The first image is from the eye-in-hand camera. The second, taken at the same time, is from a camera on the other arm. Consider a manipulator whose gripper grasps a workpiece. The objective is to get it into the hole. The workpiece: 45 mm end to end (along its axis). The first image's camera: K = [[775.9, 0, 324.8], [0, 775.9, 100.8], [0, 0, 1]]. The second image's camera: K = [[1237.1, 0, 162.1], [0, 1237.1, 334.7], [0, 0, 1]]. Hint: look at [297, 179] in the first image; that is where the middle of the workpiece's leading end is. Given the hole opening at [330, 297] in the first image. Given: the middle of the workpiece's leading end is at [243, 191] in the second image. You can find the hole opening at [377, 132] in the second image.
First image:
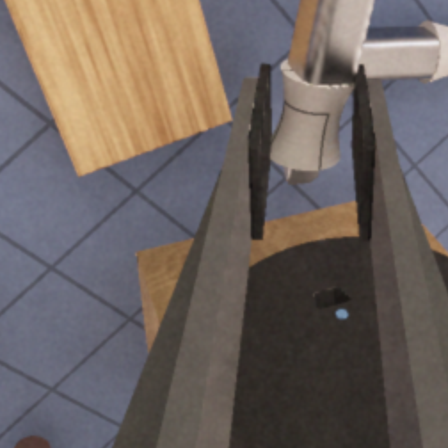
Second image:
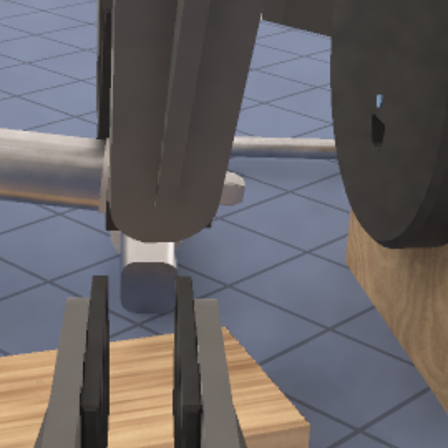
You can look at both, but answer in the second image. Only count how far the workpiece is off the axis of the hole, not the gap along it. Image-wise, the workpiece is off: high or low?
Low

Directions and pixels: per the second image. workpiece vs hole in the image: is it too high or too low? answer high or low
low

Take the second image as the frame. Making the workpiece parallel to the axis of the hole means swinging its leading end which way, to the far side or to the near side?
far side

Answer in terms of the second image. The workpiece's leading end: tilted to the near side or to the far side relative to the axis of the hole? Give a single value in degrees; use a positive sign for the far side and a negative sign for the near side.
-7

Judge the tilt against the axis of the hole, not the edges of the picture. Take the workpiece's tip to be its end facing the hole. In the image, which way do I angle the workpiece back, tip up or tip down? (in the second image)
Tip up
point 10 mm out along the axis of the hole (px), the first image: [331, 253]
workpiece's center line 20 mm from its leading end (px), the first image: [318, 81]
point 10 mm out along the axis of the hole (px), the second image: [315, 133]
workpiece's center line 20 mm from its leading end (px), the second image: [115, 177]
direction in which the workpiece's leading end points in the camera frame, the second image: [0.99, 0.11, 0.03]
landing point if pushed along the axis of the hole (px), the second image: [378, 188]
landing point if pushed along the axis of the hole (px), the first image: [297, 275]

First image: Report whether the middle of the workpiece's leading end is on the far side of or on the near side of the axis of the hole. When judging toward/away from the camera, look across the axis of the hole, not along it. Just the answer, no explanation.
far side

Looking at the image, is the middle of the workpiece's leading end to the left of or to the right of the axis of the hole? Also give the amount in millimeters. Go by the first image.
6.3 mm left

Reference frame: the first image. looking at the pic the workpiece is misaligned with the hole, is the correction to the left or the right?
to the right

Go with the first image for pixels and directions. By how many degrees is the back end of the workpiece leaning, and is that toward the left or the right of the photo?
11°, toward the right.
